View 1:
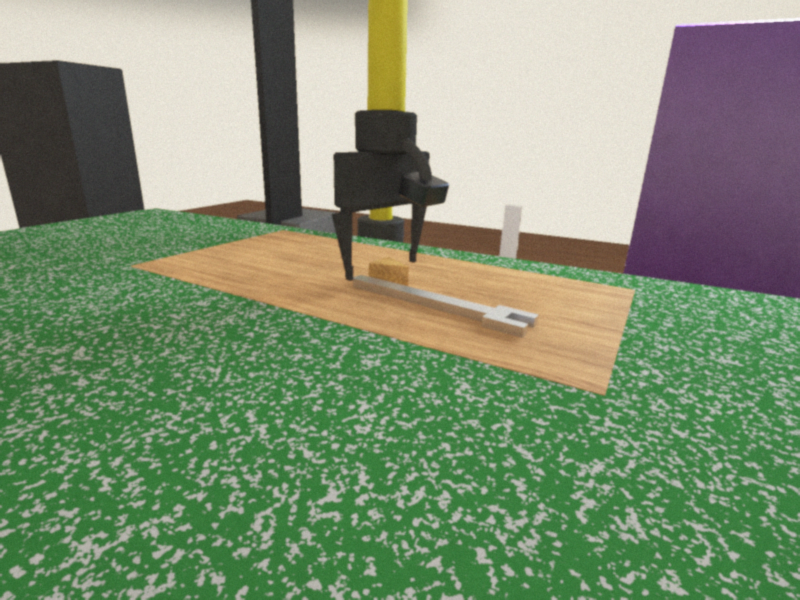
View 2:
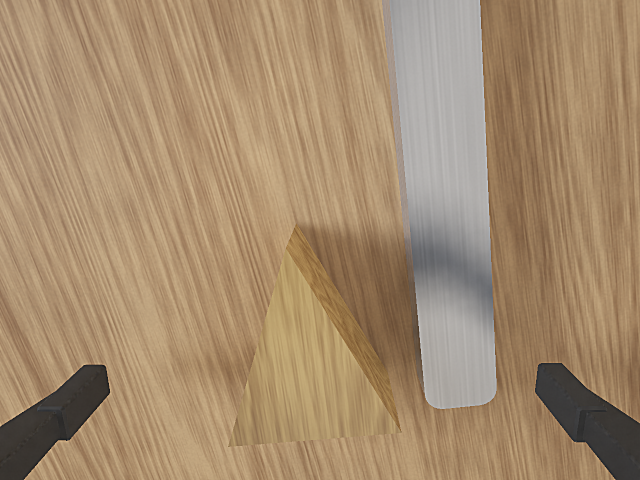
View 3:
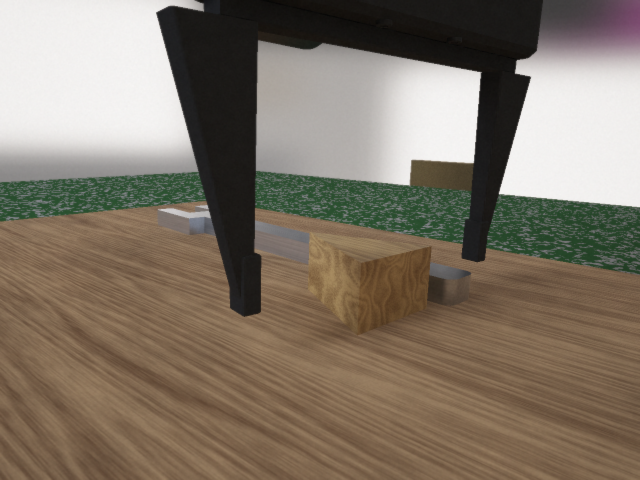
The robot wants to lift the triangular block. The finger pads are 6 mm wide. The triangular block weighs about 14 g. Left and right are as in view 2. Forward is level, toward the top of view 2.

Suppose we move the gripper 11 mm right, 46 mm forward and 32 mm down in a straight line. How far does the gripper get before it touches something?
About 24 mm
